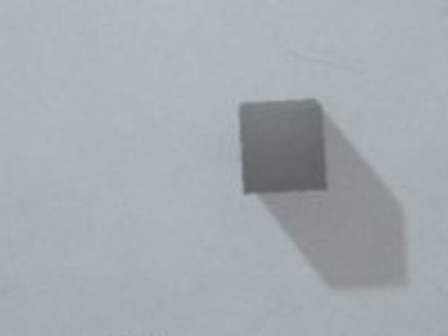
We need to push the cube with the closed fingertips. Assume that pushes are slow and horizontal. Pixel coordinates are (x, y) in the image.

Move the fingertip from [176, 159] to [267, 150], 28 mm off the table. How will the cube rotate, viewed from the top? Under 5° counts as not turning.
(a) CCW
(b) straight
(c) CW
b

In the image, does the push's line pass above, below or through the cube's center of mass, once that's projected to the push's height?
Through it

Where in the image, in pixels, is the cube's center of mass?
[280, 143]

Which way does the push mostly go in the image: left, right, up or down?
right
